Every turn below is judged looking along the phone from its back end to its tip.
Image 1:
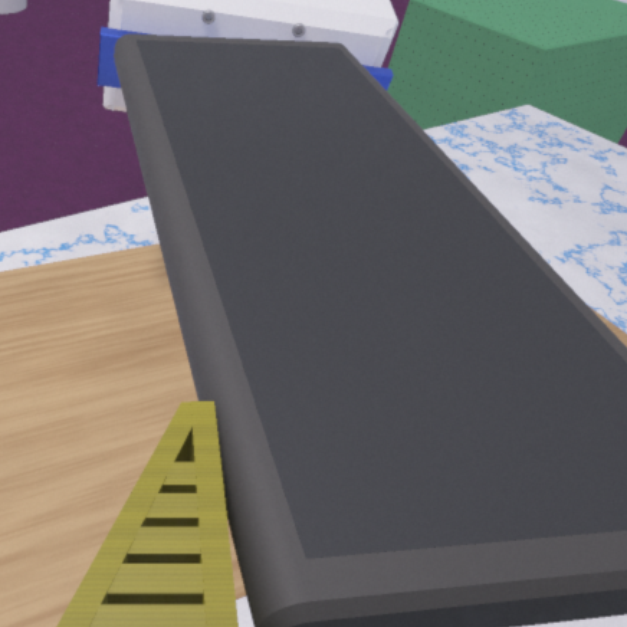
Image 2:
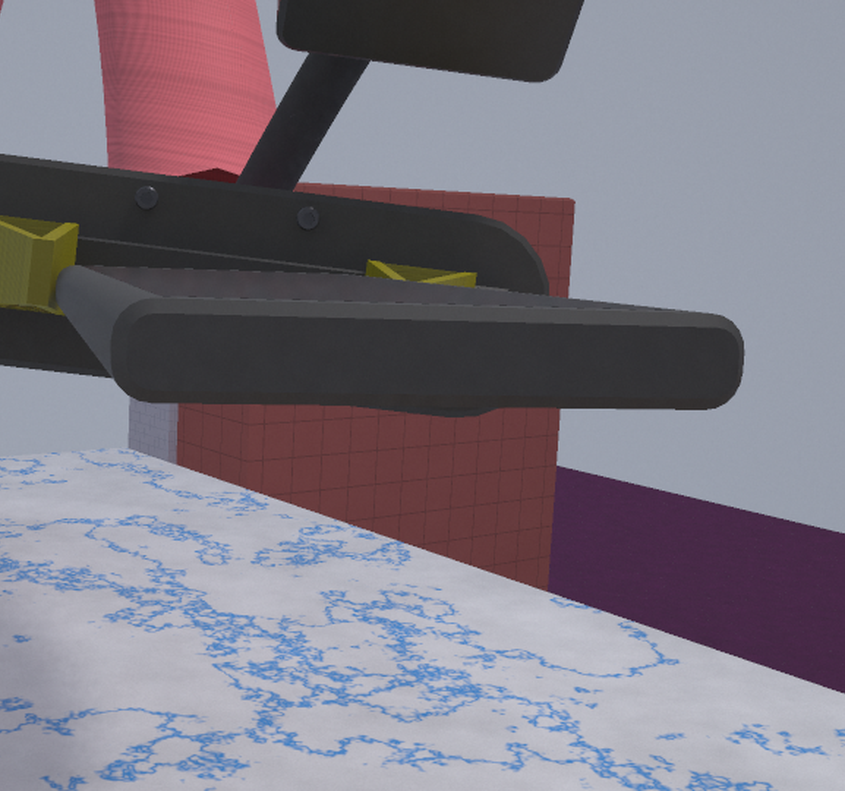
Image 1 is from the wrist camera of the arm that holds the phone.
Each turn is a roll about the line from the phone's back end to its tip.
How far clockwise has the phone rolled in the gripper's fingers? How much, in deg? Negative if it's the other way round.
5.0
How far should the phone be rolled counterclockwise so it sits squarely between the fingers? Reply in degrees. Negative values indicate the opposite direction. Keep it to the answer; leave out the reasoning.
5.0
